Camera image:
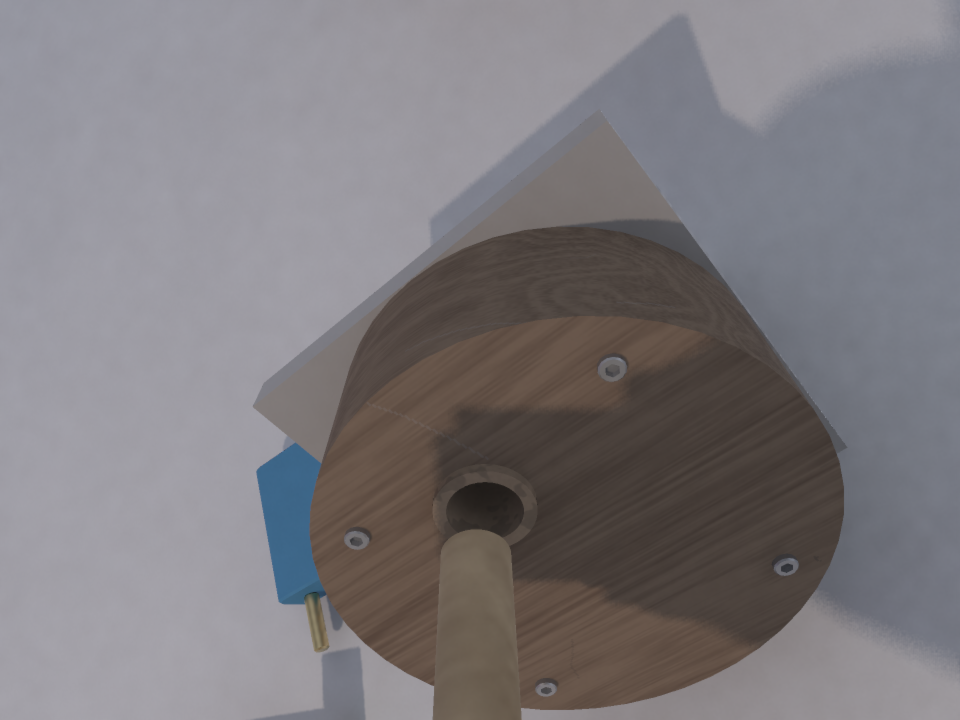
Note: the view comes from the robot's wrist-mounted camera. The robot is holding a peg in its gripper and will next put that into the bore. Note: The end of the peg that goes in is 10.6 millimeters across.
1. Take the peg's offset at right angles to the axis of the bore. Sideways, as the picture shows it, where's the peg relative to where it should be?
Too far left

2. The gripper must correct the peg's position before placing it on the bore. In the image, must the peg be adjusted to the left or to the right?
To the right

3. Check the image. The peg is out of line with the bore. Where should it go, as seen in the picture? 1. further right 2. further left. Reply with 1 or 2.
1

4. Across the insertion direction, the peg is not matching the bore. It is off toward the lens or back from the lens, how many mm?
Back from the lens, 2.9 mm.

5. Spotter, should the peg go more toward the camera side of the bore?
Yes

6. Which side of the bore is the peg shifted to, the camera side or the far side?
The far side, 2.9 mm.
